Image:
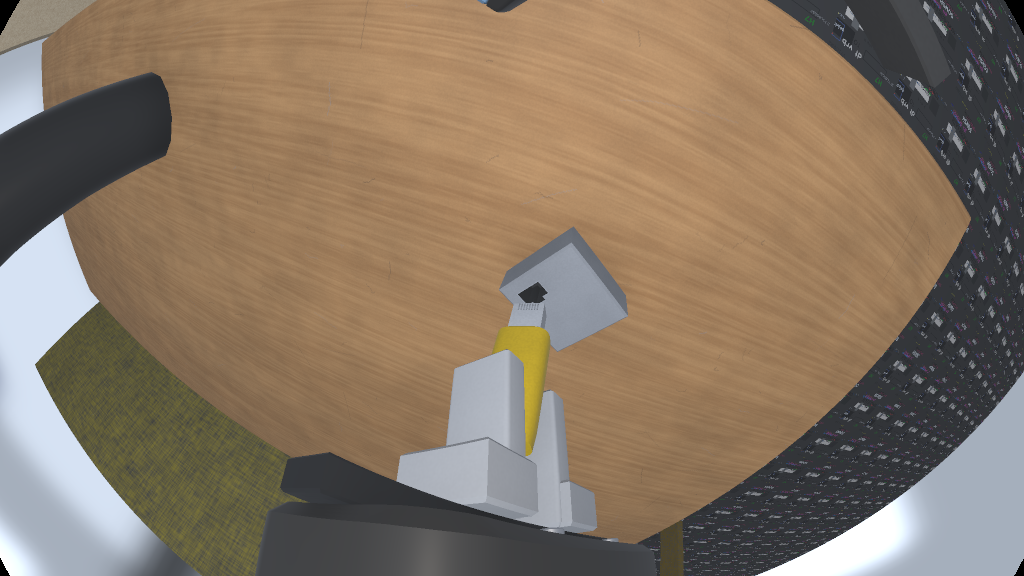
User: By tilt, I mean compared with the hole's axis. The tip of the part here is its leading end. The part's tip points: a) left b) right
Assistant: a

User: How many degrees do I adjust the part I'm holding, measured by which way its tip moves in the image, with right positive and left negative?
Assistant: 2°

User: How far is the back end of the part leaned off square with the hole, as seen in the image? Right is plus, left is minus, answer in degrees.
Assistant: 2°

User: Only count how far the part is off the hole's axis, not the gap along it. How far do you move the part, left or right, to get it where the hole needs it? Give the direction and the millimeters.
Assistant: 1 mm left

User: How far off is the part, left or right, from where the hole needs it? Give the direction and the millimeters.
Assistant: 1 mm right

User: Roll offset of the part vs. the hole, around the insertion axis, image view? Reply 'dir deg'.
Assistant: cw 33

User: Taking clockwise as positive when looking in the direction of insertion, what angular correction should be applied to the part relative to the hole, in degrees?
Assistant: -33°

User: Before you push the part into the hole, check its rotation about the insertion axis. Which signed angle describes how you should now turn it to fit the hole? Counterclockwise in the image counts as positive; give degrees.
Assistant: +33°

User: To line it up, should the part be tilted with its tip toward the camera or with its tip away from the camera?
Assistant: Tilt it 5° with its tip away from the camera.

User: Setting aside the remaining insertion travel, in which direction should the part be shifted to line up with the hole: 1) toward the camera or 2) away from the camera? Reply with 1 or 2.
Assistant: 2

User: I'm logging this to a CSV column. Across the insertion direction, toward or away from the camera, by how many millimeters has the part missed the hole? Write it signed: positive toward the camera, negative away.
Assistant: 12

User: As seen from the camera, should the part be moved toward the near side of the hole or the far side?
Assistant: far
